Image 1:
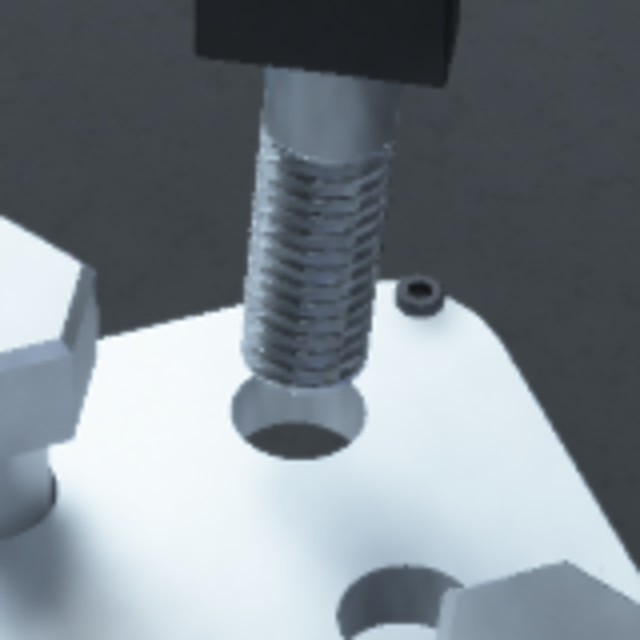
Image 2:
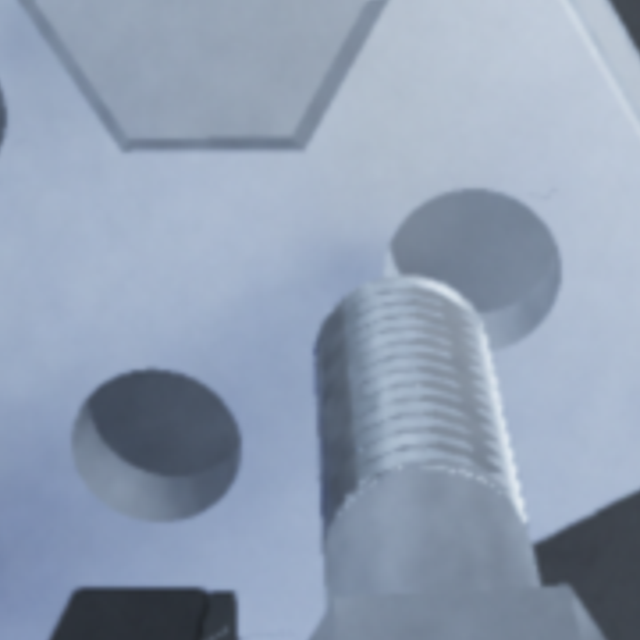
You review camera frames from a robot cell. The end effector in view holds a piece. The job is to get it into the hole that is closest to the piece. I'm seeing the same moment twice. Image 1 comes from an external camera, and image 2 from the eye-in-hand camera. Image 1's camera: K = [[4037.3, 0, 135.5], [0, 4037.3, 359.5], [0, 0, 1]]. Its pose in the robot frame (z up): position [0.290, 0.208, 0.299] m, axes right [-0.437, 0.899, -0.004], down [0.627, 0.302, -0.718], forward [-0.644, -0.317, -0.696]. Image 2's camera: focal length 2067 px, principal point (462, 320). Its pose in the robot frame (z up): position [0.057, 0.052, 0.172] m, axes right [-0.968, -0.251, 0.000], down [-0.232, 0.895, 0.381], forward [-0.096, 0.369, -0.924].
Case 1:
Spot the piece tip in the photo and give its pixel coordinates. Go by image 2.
(400, 351)
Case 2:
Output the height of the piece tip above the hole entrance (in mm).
12.2 mm
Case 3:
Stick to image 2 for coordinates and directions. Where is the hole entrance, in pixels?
(473, 272)
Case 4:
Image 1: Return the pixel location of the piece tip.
(303, 355)
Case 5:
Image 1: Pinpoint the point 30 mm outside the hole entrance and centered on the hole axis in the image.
(306, 171)
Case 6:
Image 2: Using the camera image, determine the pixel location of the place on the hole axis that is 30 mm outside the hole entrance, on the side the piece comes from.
(475, 455)
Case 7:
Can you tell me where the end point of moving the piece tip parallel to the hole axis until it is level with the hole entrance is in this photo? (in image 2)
(405, 285)
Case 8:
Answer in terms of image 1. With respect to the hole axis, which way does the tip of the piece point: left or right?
left
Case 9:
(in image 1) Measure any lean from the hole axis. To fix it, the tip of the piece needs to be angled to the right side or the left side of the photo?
It needs to be angled to the right side.
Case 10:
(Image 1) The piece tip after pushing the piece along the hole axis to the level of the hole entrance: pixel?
(300, 449)
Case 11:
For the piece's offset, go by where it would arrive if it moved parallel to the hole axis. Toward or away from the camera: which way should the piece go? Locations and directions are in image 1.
Away from the camera
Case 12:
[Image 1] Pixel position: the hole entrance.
(298, 411)
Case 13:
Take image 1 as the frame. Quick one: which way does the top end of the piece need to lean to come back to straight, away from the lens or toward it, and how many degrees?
Toward the lens, 4°
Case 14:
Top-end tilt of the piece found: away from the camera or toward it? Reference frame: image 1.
The top end is tilted 4° away from the camera.
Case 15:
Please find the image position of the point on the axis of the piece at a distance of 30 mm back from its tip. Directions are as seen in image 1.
(332, 88)
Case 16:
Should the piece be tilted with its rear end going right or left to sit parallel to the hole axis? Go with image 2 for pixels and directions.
left
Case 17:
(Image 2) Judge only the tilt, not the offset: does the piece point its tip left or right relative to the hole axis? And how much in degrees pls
left, 5°
